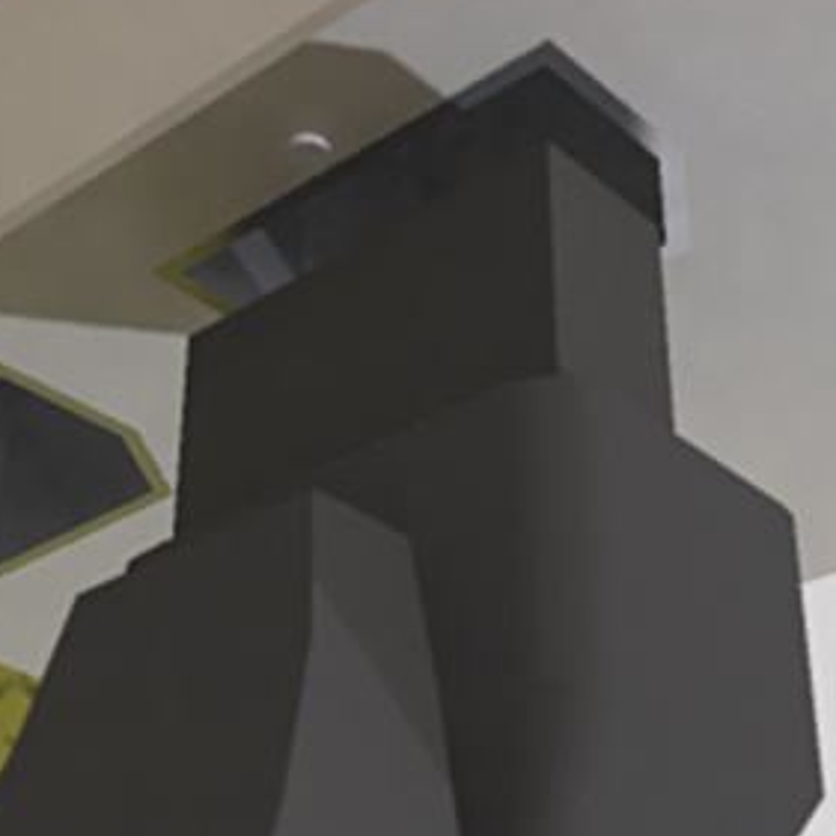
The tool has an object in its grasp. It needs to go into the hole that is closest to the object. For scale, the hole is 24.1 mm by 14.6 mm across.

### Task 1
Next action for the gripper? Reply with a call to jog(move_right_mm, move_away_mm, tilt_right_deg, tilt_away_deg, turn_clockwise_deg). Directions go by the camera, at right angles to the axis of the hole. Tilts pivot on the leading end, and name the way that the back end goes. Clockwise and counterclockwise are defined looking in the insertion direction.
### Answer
jog(-0.1, -0.2, 0, 0, 0)

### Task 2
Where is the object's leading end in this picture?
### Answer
(449, 304)

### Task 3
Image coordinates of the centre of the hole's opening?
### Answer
(447, 244)

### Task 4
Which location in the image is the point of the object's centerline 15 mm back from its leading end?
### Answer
(452, 574)

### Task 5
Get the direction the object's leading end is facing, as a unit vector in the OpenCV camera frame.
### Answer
[0.00, -0.87, 0.50]

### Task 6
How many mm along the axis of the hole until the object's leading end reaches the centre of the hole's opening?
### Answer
3.6 mm

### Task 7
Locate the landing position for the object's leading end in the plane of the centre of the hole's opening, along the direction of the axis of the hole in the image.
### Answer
(449, 246)

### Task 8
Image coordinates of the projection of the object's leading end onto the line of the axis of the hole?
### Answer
(448, 302)
